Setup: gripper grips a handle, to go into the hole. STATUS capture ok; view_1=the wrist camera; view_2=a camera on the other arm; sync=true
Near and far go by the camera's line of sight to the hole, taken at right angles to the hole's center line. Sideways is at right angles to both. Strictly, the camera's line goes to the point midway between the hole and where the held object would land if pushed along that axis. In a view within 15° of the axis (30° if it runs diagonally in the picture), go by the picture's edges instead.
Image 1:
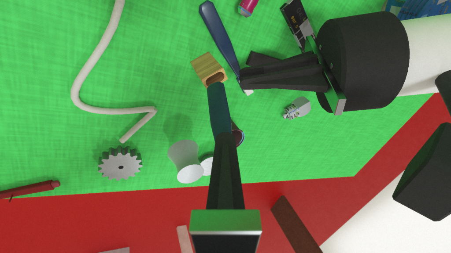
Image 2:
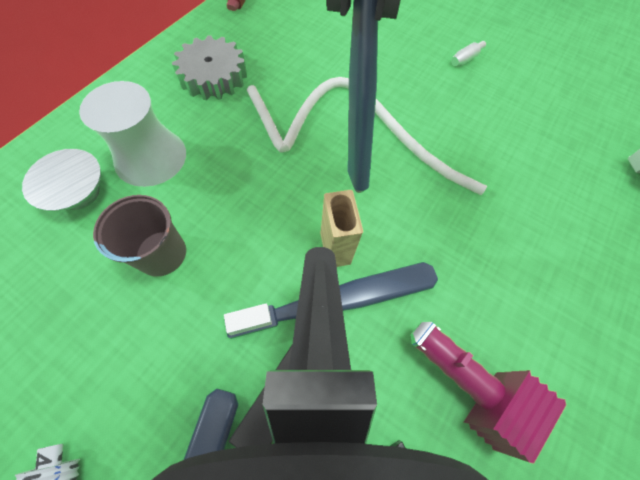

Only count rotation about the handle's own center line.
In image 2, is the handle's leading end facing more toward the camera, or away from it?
Away

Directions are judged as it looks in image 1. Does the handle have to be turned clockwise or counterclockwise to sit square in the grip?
Clockwise
